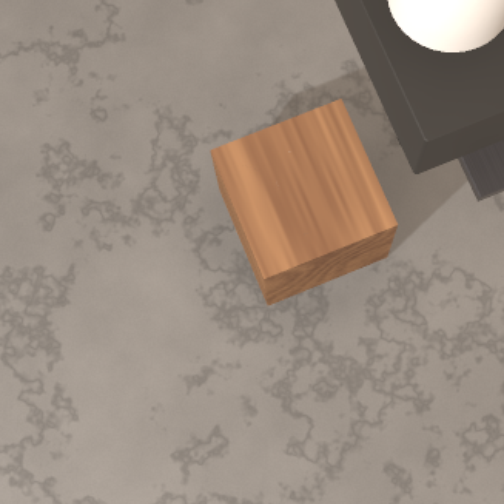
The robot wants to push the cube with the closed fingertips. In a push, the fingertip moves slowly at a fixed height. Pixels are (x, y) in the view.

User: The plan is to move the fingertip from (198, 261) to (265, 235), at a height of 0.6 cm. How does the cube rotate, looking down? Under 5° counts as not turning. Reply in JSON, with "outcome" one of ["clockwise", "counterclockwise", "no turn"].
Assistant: {"outcome": "no turn"}
